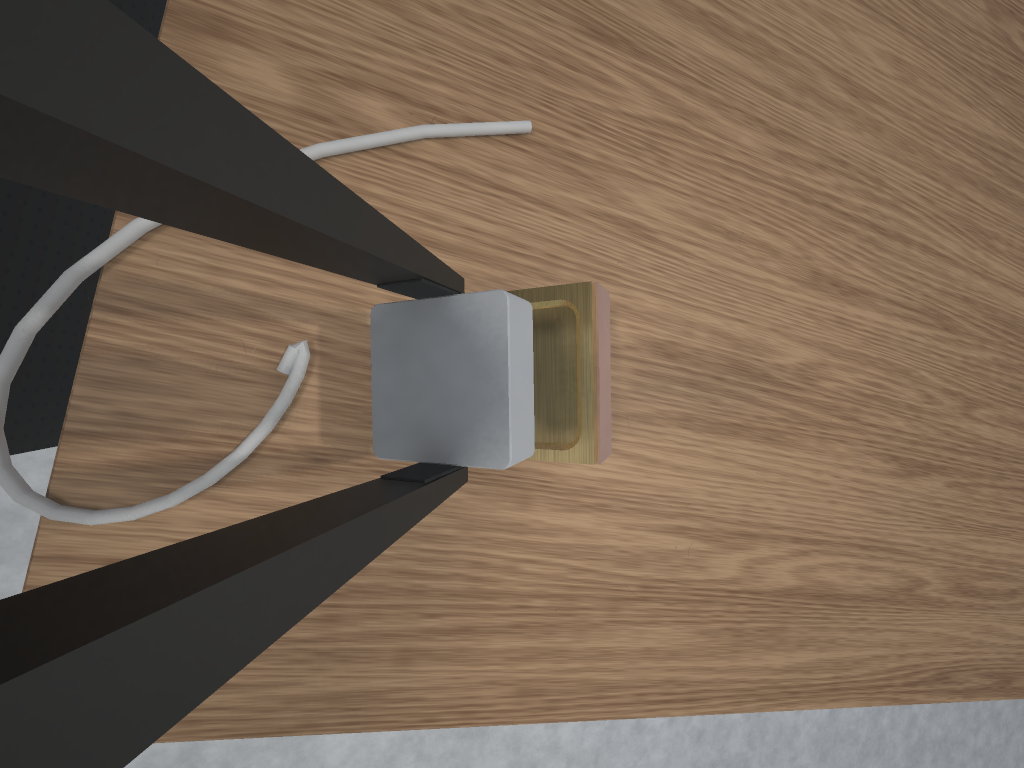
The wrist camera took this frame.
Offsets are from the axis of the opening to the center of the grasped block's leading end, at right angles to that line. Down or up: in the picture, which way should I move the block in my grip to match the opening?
up

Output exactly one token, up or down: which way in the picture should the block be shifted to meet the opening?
up
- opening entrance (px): (510, 376)
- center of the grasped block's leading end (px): (465, 380)
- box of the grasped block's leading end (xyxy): [405, 299, 535, 458]
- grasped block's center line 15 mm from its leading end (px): (443, 380)
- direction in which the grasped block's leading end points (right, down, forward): [0.42, -0.02, 0.91]
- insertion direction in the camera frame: [0.42, -0.02, 0.91]
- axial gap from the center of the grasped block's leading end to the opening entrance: 40.1 mm
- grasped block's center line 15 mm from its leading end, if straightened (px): (443, 380)
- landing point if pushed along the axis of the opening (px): (509, 379)
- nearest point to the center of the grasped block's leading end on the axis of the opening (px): (466, 376)
